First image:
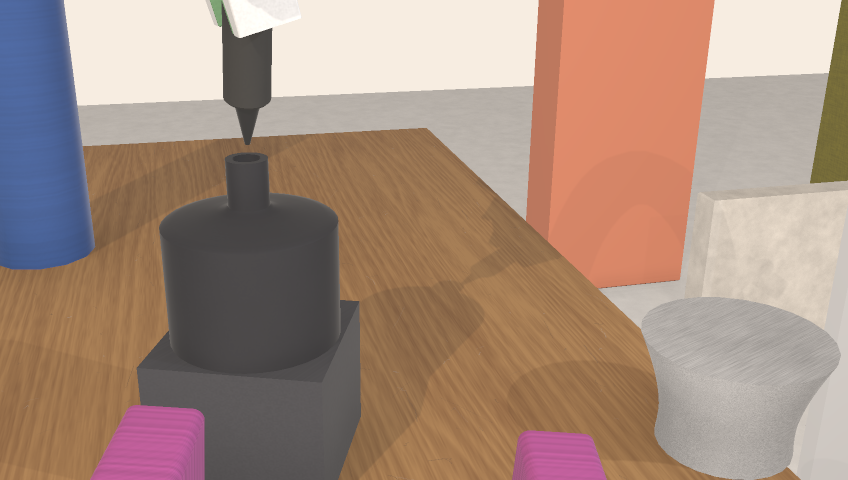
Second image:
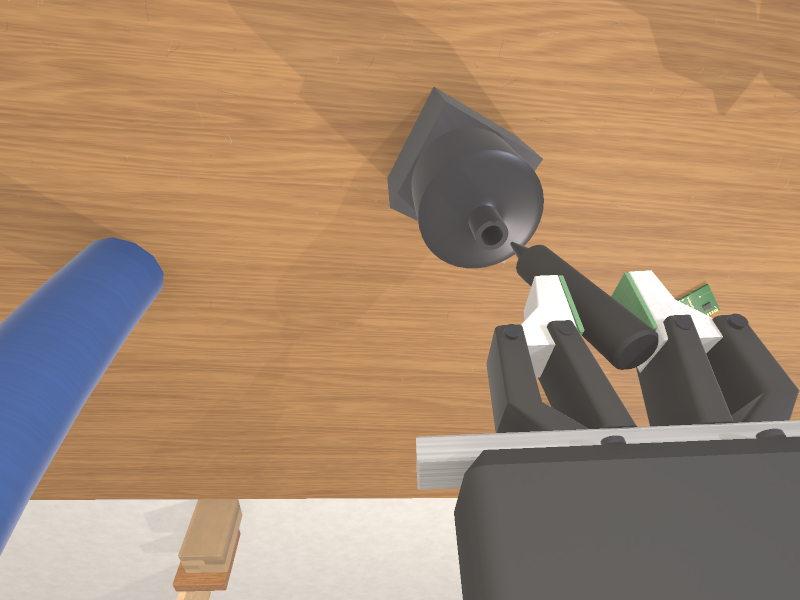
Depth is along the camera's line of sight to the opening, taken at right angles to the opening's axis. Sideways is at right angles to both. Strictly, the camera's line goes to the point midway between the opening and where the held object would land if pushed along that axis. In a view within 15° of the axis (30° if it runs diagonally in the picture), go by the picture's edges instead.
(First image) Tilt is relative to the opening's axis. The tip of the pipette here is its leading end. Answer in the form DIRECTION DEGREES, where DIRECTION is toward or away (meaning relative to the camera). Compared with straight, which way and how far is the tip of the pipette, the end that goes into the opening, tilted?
away 13
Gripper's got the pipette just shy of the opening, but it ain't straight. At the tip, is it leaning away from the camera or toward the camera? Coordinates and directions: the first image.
Away
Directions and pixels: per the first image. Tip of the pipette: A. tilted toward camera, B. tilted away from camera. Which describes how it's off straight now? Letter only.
B
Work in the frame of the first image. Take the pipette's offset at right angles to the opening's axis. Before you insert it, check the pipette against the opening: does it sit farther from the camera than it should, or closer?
Closer
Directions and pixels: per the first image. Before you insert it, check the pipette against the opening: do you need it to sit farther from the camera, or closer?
Farther
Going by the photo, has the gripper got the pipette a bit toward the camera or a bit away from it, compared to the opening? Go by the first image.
A bit toward the camera, 7.0 mm.
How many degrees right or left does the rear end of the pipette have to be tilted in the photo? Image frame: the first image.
3° left.
